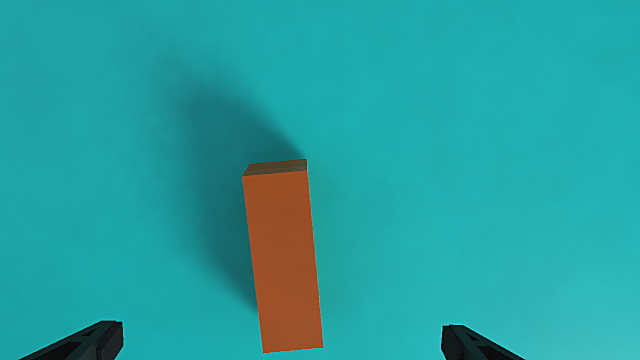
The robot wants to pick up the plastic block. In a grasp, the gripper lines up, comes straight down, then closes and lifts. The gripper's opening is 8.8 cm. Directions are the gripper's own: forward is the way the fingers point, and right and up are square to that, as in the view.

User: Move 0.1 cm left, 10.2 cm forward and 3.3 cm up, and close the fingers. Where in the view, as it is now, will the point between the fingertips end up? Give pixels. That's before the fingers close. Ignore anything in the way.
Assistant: (291, 158)

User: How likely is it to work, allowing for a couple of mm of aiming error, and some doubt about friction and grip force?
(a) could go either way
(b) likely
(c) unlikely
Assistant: a
